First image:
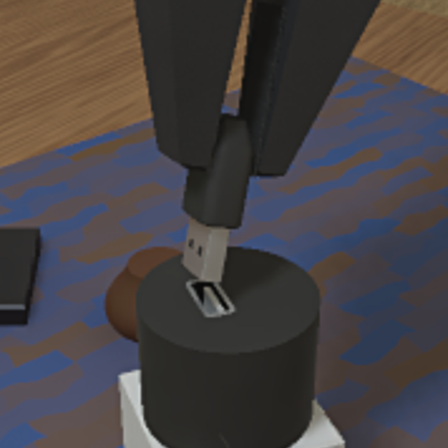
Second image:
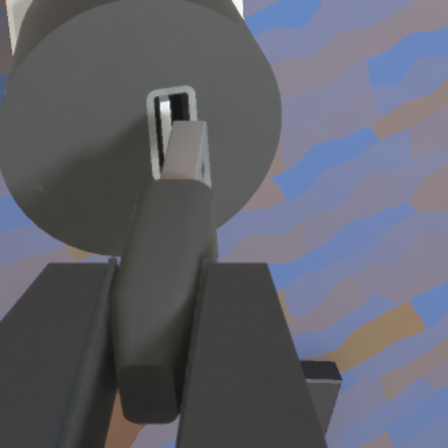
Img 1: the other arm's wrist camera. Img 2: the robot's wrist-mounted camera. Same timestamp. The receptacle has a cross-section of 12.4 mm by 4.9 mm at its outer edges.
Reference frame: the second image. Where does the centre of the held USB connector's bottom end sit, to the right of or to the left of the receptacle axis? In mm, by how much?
right, 1.8 mm
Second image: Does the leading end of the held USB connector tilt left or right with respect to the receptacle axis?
right
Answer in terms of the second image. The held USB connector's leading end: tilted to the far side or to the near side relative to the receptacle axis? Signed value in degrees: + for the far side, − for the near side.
-11
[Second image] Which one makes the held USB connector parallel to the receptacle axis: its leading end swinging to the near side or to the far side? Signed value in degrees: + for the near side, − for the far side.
-11
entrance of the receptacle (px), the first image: [209, 296]
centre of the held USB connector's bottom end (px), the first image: [201, 273]
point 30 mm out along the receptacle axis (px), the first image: [209, 173]
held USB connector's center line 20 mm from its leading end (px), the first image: [217, 181]
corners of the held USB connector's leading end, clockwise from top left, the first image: [181, 264], [200, 265], [221, 283], [201, 282]
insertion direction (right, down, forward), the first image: [-0.03, 0.83, 0.56]
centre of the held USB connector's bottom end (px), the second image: [192, 154]
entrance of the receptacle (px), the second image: [173, 134]
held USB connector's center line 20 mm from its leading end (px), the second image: [169, 278]
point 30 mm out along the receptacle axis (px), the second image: [203, 261]
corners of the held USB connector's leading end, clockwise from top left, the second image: [172, 119], [206, 119], [211, 186], [179, 186]
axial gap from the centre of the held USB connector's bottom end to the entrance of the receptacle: 6.3 mm
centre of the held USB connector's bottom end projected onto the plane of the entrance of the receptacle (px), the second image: [187, 133]
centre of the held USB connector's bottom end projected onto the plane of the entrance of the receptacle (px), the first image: [201, 298]
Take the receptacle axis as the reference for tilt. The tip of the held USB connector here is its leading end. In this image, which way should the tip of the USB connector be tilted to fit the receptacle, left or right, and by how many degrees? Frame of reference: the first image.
Right, 10 degrees
